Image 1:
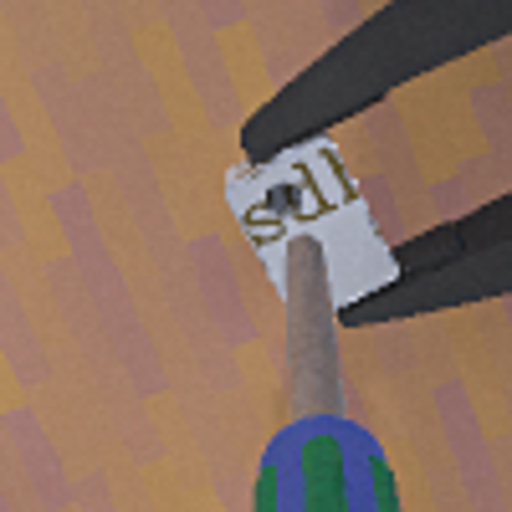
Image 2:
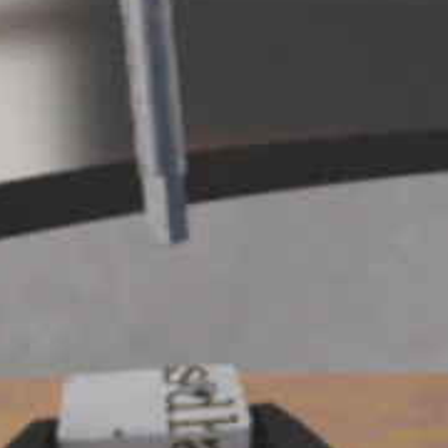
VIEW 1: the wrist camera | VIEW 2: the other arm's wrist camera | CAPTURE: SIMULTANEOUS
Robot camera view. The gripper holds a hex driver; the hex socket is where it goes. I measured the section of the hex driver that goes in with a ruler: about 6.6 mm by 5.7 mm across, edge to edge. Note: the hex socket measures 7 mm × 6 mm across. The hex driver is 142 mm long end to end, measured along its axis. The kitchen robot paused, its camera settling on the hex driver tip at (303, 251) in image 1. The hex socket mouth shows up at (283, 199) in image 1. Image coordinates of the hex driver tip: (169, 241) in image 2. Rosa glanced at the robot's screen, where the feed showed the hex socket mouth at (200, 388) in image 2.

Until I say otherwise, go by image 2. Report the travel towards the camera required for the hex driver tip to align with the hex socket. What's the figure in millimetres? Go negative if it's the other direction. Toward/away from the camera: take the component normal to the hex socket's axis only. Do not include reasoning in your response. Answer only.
-1
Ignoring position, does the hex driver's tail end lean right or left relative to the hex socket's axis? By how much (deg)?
left, 2°
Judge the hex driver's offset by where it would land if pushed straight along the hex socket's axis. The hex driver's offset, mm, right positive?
-4 mm
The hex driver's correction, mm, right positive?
4 mm
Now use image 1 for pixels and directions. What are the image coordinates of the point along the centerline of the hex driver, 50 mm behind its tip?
(314, 366)
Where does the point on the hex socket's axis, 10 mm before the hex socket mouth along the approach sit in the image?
(286, 212)
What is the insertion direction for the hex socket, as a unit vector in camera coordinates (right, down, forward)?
[-0.05, -0.48, 0.87]
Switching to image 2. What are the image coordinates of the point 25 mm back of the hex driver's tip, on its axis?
(152, 68)
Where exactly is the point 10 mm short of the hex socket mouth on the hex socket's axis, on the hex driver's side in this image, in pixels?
(198, 331)
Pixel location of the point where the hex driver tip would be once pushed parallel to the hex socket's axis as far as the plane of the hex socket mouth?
(177, 391)
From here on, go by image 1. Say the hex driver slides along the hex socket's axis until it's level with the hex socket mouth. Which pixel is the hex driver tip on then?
(296, 216)
